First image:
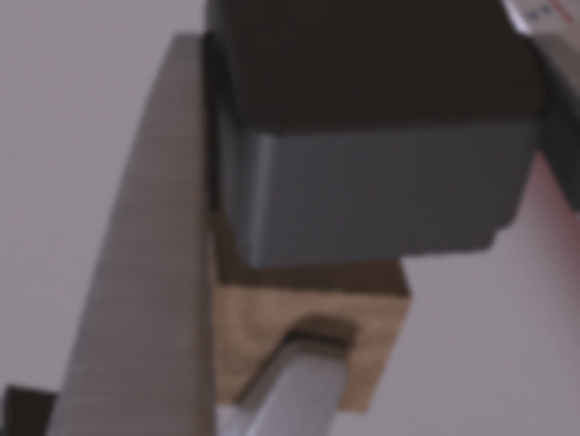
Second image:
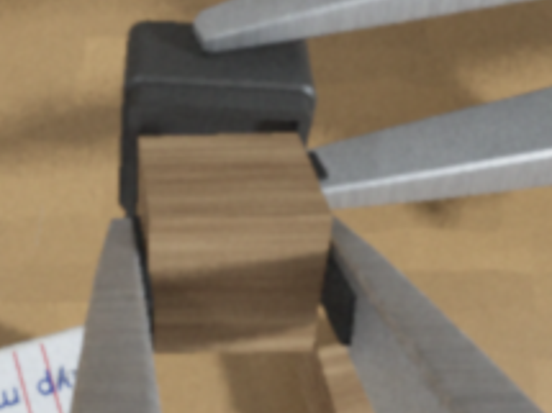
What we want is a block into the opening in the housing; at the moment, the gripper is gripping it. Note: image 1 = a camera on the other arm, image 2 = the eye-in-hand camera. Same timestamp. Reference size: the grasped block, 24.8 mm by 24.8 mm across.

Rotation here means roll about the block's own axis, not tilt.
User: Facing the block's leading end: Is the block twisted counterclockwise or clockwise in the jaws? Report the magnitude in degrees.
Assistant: 0 degrees
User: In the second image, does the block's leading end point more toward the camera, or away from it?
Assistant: Away
